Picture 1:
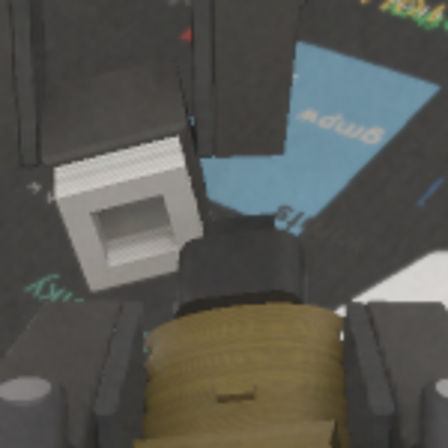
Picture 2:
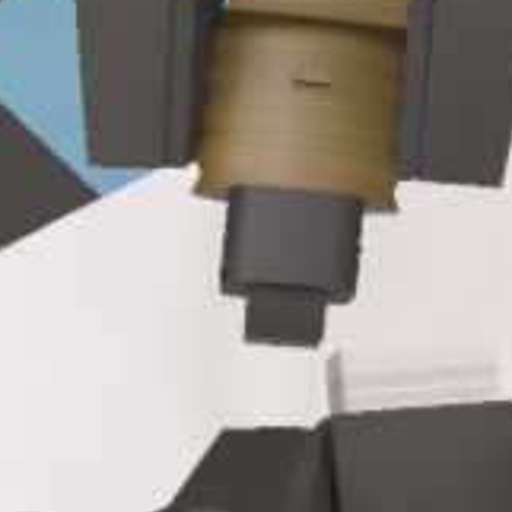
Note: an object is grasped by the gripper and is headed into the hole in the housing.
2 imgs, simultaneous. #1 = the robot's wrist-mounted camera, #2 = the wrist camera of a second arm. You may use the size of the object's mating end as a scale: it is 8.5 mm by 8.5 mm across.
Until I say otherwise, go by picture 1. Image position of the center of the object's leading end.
[244, 241]
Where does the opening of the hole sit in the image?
[135, 231]
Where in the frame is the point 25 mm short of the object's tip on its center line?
[243, 396]
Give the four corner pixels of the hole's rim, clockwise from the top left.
[89, 212], [162, 194], [178, 249], [109, 267]
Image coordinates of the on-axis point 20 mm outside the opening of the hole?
[149, 345]
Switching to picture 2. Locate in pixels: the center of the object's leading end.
[281, 342]
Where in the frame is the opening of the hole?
[406, 349]
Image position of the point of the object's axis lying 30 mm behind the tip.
[308, 79]
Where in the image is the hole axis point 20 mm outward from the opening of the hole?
[392, 165]
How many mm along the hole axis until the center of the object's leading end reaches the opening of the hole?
2.0 mm
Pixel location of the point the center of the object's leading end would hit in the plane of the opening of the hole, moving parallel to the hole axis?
[283, 361]
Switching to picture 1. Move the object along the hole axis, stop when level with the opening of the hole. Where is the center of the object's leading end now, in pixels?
[242, 230]
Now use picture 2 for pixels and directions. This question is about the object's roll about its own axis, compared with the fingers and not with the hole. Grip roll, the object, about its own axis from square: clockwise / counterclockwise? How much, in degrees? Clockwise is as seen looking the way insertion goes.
counterclockwise, 10 degrees
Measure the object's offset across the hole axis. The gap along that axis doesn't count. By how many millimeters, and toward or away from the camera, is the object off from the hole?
2.5 mm away from the camera.
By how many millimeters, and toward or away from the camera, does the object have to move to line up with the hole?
2.5 mm toward the camera.
